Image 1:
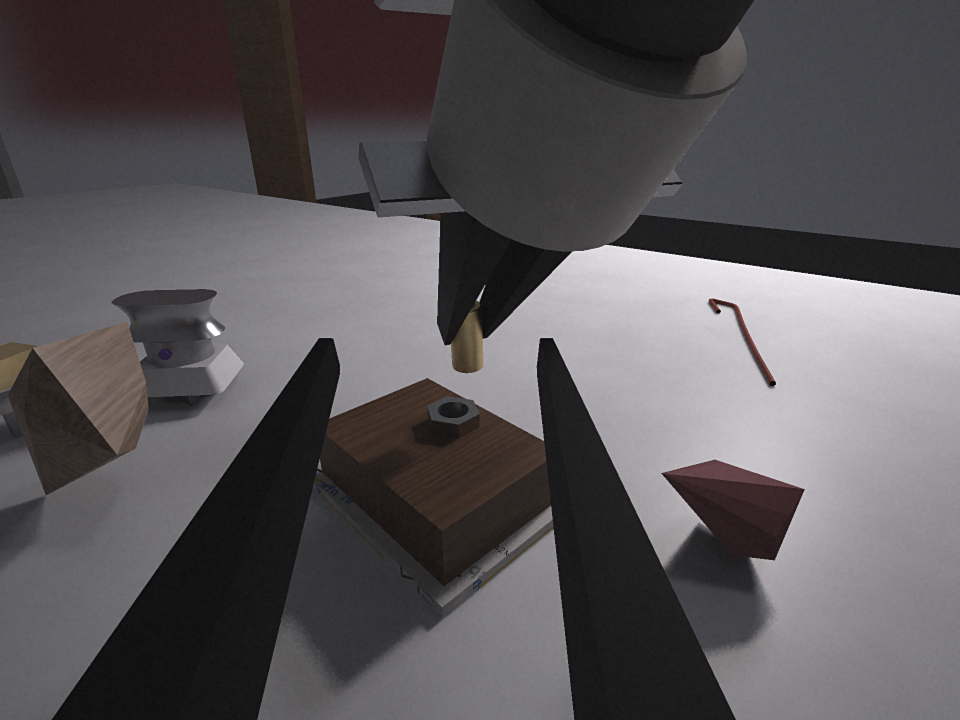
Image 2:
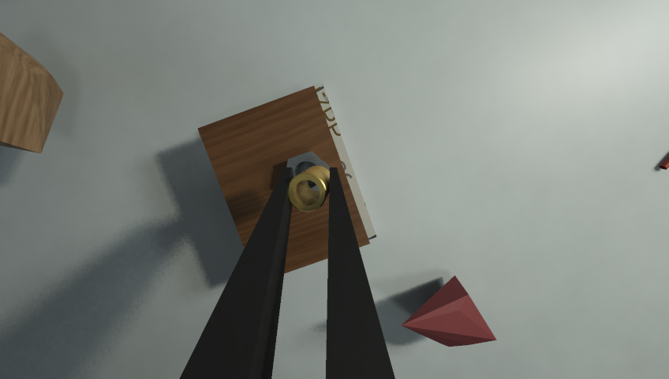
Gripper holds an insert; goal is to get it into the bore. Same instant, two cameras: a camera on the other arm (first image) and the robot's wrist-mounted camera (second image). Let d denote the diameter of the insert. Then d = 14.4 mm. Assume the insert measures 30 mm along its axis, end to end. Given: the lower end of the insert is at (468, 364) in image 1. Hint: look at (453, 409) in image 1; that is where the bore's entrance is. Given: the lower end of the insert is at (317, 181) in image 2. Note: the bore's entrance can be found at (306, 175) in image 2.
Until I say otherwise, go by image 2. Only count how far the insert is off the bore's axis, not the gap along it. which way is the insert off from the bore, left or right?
right
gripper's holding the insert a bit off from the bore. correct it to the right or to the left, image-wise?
to the left
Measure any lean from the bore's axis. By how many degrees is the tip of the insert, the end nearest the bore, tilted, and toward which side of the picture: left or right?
4° to the right
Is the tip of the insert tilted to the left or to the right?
The tip is tilted to the right.
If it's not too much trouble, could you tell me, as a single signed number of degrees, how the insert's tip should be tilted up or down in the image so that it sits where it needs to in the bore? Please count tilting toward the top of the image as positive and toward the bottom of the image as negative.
-4°
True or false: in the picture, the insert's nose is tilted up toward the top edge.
True
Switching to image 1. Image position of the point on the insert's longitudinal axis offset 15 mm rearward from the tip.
(466, 335)
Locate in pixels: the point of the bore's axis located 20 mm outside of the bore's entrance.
(452, 372)
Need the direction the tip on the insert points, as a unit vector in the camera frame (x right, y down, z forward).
[0.04, 0.85, 0.52]
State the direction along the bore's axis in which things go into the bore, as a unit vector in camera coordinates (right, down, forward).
[0.00, 0.90, 0.44]
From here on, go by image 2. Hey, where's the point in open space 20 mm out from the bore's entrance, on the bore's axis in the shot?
(302, 177)
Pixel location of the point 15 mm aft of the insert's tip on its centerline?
(312, 186)
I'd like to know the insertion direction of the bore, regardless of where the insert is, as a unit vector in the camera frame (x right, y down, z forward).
[0.00, -0.08, 1.00]
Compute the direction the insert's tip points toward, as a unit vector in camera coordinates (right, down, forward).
[0.08, -0.14, 0.99]
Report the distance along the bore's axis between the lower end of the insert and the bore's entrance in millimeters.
23.1 mm
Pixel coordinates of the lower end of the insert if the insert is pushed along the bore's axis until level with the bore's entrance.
(319, 177)
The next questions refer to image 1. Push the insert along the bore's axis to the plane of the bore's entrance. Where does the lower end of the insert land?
(468, 408)
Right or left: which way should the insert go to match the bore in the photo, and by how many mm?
Left, 7.2 mm
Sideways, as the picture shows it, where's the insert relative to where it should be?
Too far right
